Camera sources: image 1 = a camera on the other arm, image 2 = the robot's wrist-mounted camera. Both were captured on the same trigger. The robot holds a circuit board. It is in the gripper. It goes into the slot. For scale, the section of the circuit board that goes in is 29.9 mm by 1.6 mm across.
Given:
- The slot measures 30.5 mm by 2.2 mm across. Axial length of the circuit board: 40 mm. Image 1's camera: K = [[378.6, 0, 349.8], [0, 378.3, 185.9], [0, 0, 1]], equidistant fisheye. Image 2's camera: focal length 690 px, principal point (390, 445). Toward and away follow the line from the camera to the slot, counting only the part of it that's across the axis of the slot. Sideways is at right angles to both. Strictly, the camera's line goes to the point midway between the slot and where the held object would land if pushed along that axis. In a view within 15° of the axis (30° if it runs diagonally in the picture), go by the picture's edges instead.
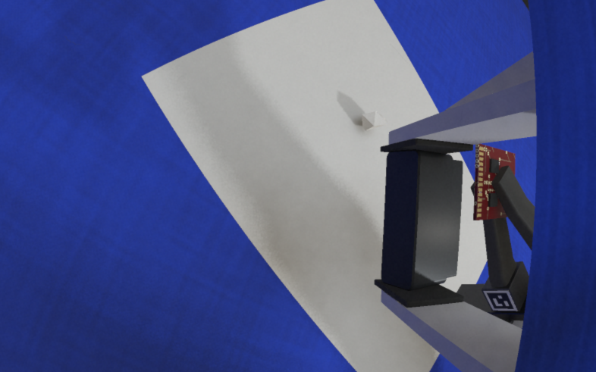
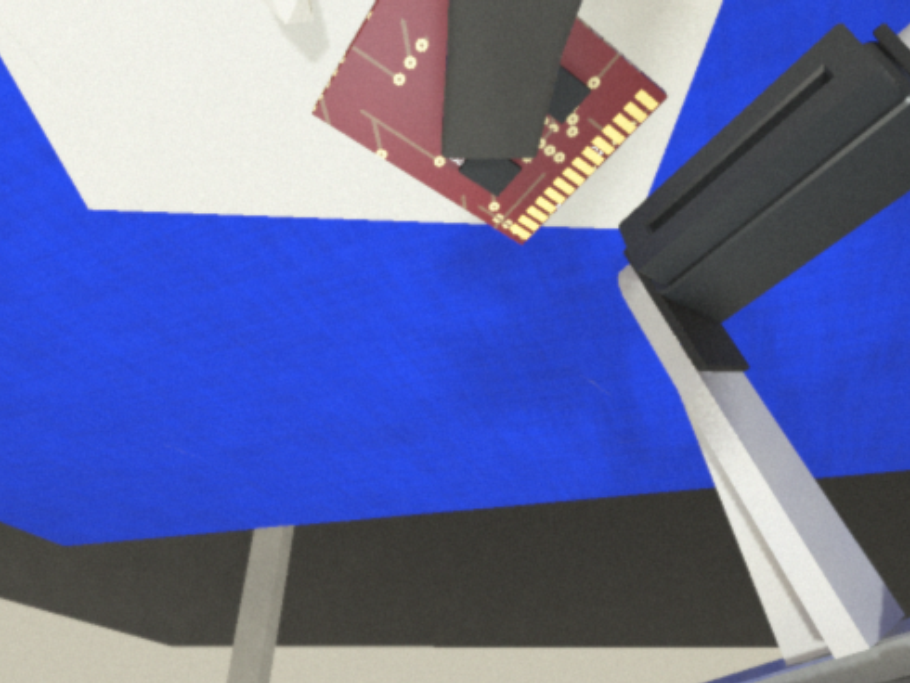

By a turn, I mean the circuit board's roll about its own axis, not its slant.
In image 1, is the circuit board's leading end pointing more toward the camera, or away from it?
Toward
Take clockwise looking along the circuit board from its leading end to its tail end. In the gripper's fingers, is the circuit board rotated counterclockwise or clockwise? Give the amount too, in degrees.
Clockwise, 11°
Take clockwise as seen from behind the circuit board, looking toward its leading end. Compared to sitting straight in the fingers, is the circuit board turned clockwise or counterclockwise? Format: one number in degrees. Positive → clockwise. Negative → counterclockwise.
-11
